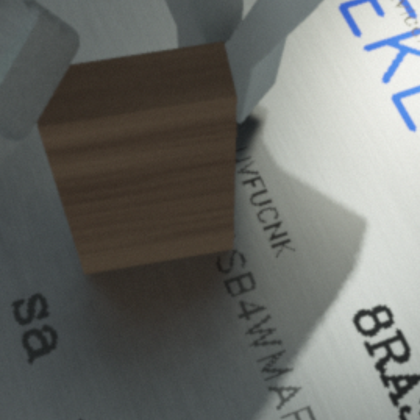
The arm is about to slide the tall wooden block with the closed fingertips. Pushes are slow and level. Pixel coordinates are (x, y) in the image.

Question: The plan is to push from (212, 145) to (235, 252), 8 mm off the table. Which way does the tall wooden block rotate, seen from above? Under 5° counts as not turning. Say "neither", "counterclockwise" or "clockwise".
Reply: clockwise
